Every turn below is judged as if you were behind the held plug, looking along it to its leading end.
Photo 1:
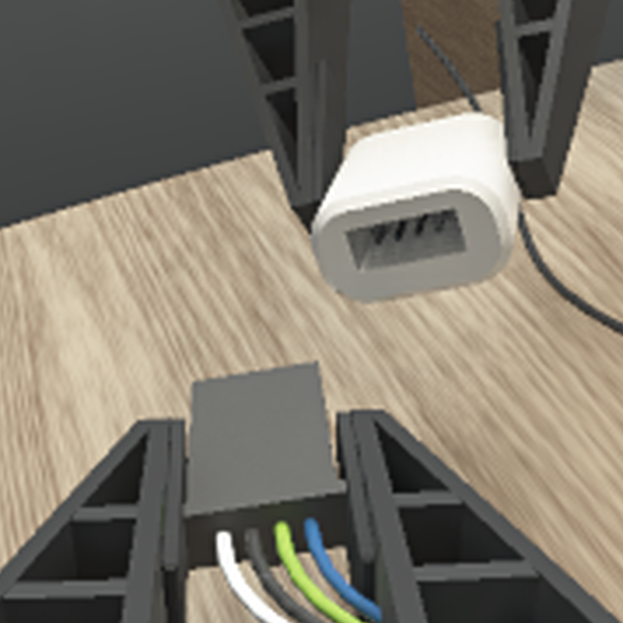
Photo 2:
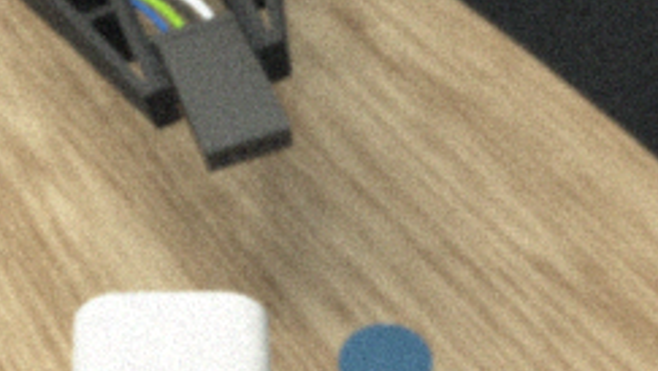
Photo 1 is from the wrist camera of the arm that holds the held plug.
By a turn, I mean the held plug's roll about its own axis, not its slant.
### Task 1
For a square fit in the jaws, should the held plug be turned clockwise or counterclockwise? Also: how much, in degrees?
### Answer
7.4° clockwise
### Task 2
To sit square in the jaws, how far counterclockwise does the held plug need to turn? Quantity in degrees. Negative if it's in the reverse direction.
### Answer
-7.4
